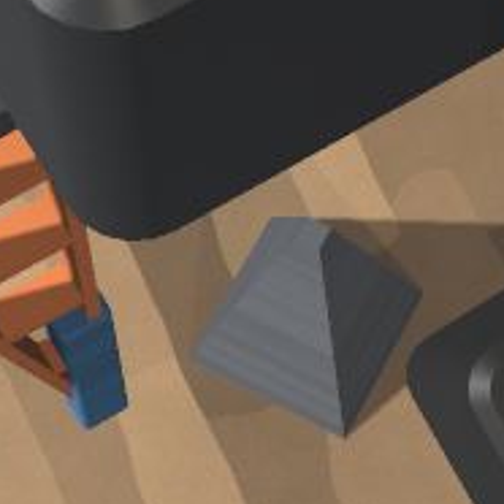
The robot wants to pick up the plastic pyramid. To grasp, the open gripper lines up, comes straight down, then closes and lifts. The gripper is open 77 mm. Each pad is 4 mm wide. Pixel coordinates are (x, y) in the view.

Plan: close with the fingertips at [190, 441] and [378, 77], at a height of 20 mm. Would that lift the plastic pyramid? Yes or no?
Yes
